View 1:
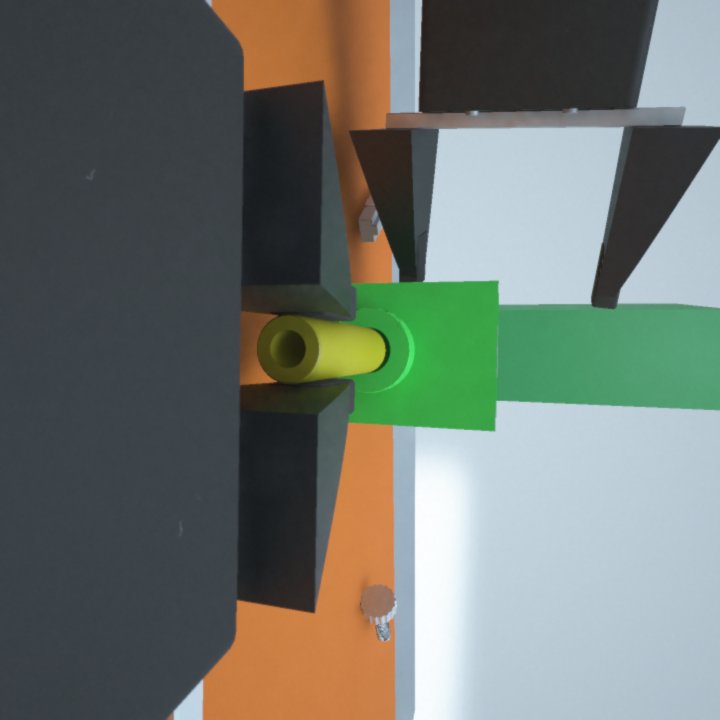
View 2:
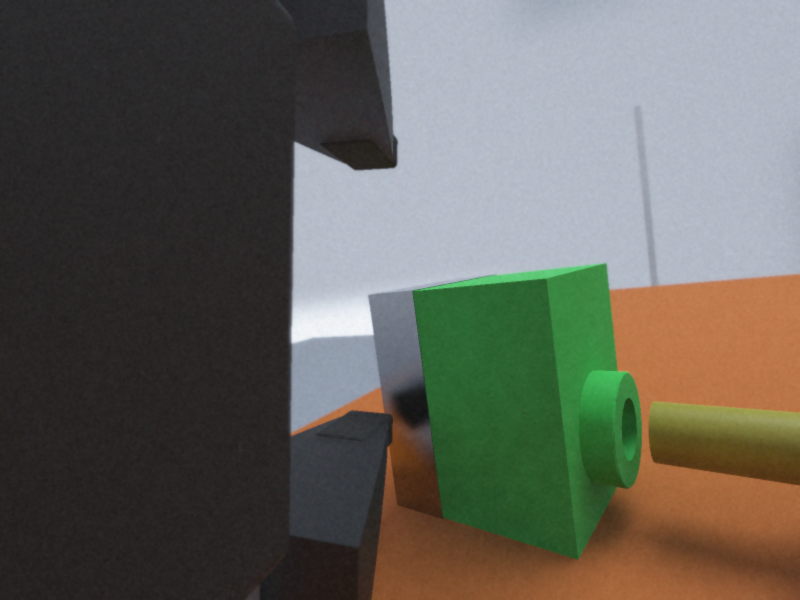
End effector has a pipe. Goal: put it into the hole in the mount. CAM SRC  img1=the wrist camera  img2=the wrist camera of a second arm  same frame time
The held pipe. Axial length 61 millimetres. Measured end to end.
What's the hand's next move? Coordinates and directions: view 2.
It's lined up and straight, so guide it straight in.
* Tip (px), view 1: [363, 350]
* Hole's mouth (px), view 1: [367, 350]
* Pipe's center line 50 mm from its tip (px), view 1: [307, 349]
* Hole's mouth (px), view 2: [629, 428]
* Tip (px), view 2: [654, 431]
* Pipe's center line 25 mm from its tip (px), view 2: [785, 446]
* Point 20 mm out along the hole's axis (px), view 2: [723, 439]
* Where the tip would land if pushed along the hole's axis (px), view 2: [629, 428]
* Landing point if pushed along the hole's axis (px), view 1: [367, 350]
